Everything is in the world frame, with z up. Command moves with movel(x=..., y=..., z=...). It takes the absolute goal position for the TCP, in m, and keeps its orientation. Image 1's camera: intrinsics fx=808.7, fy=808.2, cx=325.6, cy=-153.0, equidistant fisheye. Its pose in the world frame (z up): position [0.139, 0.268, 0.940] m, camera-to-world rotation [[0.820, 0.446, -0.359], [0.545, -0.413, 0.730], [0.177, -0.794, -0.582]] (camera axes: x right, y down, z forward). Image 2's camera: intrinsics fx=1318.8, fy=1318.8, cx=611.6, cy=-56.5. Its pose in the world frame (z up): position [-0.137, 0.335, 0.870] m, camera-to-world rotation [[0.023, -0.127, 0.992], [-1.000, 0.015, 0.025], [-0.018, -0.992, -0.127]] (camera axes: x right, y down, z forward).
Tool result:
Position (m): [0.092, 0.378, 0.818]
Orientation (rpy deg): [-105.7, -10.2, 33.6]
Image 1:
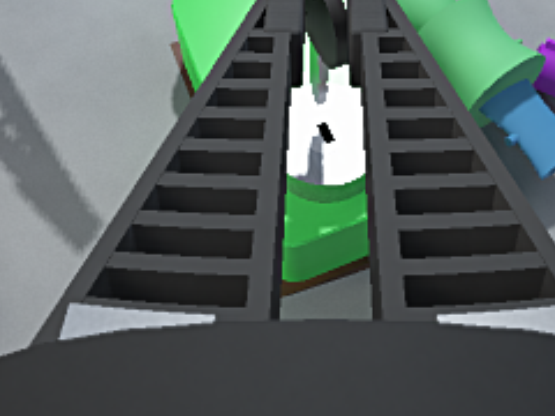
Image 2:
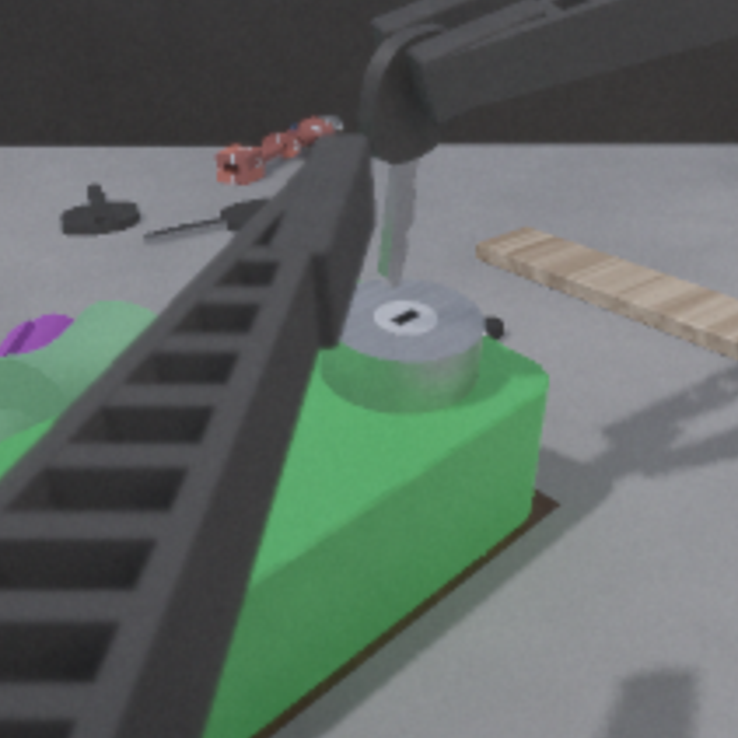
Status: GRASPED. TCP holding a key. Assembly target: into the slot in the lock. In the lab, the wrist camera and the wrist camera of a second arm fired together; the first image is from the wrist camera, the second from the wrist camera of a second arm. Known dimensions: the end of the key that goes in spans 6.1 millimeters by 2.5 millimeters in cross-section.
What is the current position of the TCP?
[0.092, 0.378, 0.818]
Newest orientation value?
[-105.7, -10.2, 33.6]
